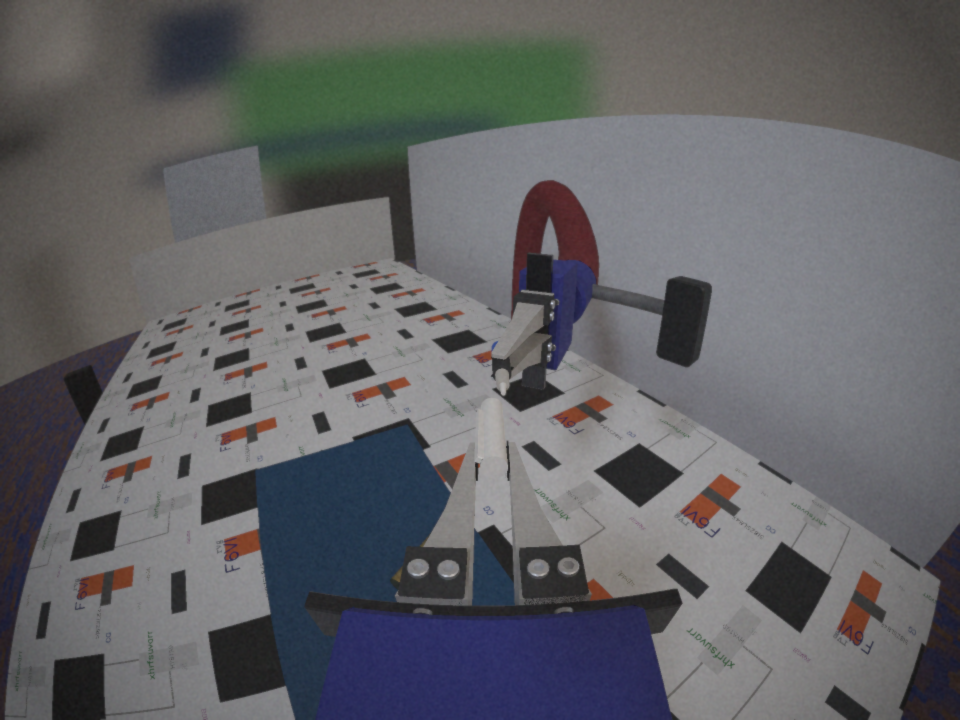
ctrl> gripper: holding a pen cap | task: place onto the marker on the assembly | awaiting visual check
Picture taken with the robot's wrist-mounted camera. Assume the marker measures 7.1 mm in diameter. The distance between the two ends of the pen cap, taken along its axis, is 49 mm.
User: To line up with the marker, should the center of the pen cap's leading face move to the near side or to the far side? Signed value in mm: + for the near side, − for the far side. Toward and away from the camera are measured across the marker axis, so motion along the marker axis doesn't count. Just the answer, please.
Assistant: 7
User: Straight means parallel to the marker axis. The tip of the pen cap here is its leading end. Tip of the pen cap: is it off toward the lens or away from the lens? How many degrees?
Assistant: Away from the lens, 3°
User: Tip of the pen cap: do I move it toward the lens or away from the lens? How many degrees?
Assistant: Toward the lens, 3°
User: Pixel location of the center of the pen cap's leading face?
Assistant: (491, 407)
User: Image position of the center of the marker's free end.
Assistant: (503, 393)
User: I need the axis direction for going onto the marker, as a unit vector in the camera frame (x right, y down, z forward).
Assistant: [0.01, -0.42, 0.91]
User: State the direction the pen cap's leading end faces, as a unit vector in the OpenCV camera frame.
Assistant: [0.00, -0.37, 0.93]
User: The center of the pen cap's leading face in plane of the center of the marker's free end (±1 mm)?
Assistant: Yes
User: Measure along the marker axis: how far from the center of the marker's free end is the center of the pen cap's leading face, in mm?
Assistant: 0 mm
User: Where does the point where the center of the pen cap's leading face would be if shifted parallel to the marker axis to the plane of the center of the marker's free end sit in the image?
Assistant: (491, 406)
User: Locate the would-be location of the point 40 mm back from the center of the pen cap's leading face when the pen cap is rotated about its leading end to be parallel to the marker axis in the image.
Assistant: (492, 458)
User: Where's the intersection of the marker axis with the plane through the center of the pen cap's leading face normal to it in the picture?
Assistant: (503, 393)
